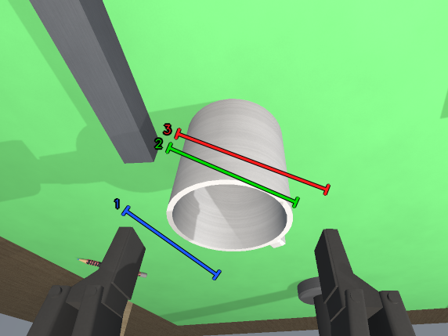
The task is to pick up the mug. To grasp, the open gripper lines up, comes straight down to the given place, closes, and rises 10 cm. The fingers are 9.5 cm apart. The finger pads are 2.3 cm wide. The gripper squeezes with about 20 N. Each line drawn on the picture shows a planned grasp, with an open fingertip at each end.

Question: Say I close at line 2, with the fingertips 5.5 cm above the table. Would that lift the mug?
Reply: Yes
